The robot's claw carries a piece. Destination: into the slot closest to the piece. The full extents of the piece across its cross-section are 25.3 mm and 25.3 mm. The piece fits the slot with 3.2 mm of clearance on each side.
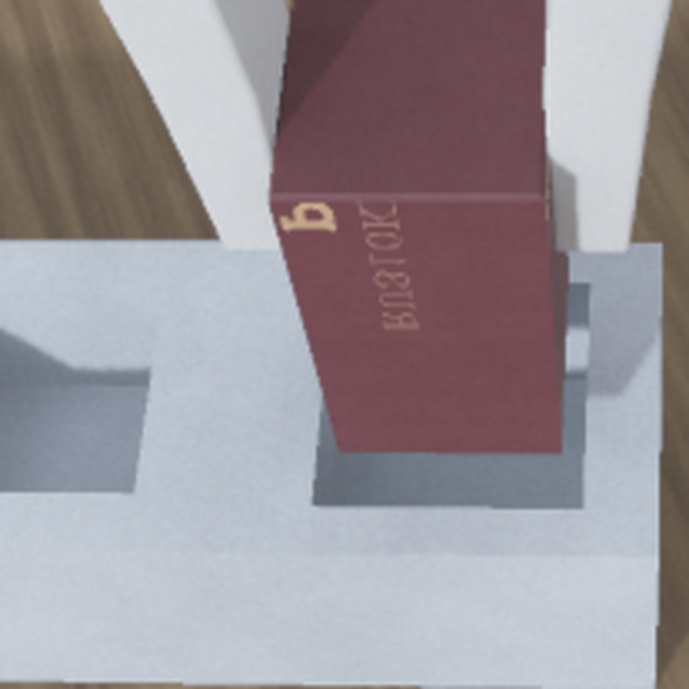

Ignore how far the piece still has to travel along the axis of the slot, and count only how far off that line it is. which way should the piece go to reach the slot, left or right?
left
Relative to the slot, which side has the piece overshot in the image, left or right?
Right
